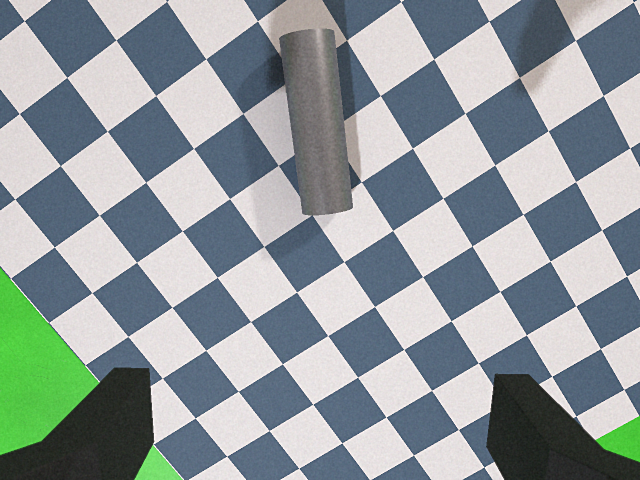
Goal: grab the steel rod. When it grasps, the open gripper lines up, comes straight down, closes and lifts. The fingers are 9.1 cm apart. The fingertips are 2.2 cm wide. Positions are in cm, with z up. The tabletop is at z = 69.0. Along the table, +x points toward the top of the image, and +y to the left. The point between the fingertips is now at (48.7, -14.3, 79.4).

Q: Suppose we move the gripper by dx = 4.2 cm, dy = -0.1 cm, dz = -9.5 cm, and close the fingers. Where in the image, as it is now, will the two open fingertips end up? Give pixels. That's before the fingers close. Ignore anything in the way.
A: (219, 199) and (422, 203)

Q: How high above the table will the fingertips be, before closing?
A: 0.9 cm

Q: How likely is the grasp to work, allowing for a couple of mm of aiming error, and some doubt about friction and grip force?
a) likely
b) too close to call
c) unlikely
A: a

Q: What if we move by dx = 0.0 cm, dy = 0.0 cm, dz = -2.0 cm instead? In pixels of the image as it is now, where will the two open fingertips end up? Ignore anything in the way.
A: (173, 369) and (467, 374)

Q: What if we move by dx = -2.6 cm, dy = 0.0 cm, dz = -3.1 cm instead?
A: (189, 420) and (451, 424)

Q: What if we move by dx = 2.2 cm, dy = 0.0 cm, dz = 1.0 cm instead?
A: (129, 345) and (513, 352)

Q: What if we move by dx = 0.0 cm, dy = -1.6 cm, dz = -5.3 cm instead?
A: (243, 325) and (481, 329)

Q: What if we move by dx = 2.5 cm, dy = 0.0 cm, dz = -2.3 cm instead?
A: (171, 289) and (469, 295)

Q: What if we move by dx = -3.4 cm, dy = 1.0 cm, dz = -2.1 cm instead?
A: (151, 462) and (428, 466)
